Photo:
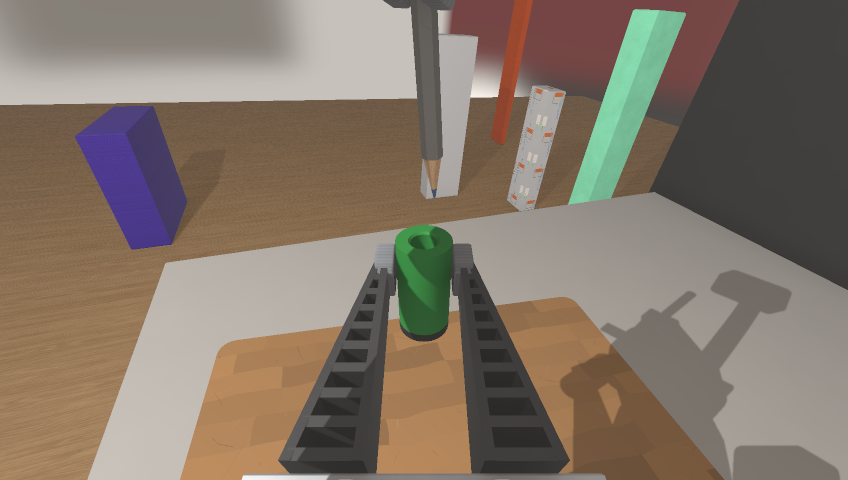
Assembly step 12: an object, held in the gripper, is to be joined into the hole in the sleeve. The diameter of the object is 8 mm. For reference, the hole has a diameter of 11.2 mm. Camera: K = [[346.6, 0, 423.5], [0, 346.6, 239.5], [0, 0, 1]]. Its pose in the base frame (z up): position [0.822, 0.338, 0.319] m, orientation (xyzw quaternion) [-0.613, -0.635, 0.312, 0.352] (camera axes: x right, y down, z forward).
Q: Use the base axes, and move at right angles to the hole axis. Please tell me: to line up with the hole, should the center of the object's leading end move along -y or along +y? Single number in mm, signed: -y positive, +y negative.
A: 4.2
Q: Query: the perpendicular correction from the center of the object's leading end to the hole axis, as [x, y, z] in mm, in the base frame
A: [5.9, -4.2, -0.3]
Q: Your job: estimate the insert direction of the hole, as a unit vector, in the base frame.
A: [0.00, 0.06, -1.00]
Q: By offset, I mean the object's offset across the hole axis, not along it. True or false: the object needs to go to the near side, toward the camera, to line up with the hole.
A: True
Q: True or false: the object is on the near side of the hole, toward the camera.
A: False
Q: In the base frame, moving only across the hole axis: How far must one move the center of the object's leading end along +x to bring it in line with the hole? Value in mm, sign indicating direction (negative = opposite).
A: 5.9
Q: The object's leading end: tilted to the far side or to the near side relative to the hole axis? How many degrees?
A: 1° to the near side
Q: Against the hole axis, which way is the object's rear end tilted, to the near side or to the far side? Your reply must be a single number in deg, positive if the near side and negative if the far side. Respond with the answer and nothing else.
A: -1
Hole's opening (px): (423, 240)
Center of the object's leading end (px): (434, 197)
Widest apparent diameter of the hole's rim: 27 px
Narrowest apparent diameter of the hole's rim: 15 px
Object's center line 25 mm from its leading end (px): (431, 134)
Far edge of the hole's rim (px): (424, 232)
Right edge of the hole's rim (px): (437, 240)
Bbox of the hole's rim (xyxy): [410, 232, 437, 247]
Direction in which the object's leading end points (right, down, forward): [0.07, 0.84, 0.54]
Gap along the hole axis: 16.3 mm
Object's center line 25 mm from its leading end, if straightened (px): (435, 134)
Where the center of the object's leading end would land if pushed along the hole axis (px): (433, 232)
